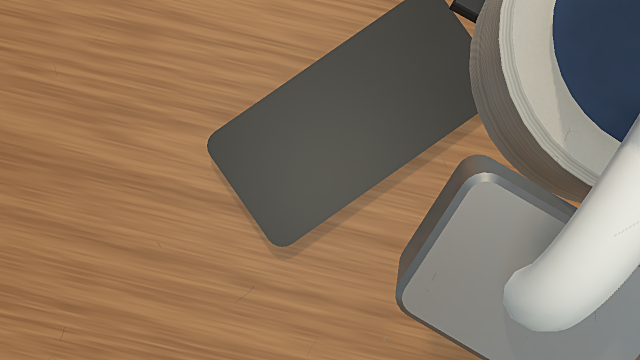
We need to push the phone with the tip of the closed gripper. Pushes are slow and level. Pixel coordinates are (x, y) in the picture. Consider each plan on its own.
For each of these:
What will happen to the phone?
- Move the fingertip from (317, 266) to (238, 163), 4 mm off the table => It slides, and turns clockwise by about 30° (seen from above).
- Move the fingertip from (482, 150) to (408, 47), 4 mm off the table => It slides, and turns counterclockwise by about 30° (seen from above).
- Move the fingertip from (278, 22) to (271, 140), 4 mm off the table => It slides, and turns counterclockwise by about 20° (seen from above).
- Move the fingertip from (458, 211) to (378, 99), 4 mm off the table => It slides, and turns counterclockwise by about 25° (seen from above).
